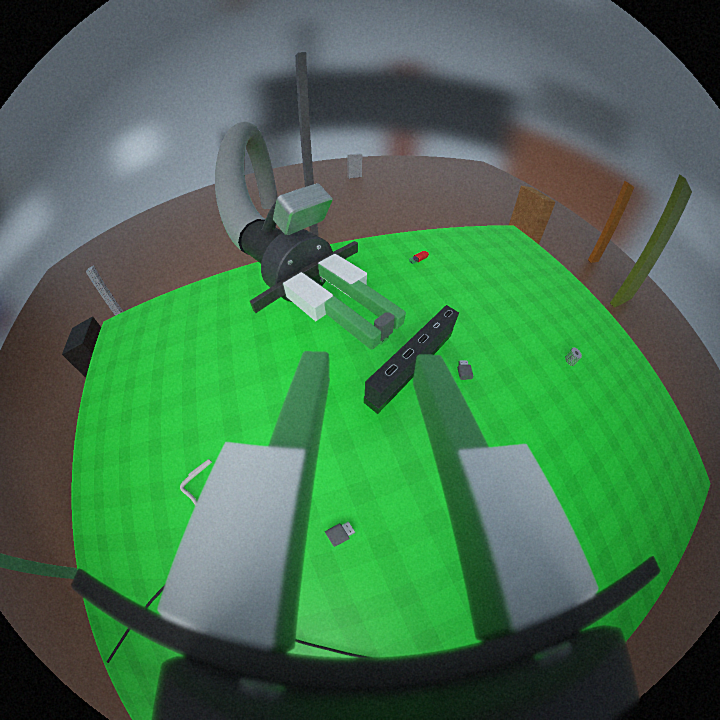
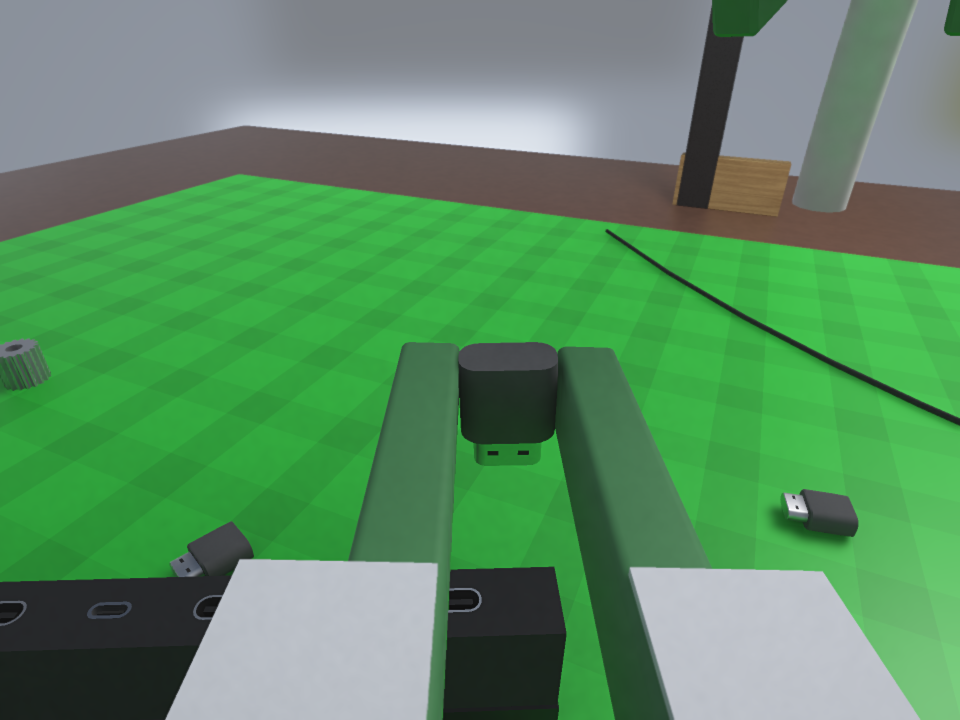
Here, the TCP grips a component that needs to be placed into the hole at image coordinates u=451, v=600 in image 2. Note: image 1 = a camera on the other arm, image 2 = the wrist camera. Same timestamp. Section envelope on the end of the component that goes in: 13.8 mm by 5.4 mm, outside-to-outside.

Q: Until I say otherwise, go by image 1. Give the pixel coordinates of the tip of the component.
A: (382, 340)
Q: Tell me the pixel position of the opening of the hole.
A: (391, 370)
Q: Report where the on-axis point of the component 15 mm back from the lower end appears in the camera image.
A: (383, 327)
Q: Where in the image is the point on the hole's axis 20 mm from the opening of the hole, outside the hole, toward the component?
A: (393, 358)
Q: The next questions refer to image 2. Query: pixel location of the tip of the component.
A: (507, 457)
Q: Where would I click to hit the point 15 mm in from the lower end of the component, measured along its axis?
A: (507, 399)
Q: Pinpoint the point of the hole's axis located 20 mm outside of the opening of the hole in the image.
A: (450, 546)
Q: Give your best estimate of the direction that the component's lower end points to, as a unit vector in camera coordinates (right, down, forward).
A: [0.02, 0.84, 0.54]
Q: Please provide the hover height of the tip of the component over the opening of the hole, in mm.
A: 53.3
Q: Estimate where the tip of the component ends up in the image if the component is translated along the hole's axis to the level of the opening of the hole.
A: (501, 620)
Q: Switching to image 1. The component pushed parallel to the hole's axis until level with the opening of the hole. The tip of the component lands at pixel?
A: (378, 373)
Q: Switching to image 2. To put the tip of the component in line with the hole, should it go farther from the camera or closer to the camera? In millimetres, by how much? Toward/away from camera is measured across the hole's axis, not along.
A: 6.0 mm farther
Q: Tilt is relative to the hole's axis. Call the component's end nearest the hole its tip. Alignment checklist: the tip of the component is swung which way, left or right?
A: right
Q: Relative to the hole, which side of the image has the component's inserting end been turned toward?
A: Right
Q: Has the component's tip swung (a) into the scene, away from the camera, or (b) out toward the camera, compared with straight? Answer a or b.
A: a
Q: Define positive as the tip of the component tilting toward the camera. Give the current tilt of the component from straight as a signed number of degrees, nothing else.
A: -2
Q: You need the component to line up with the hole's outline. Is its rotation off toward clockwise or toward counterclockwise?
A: It's off toward clockwise.
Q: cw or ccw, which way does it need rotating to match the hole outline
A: ccw
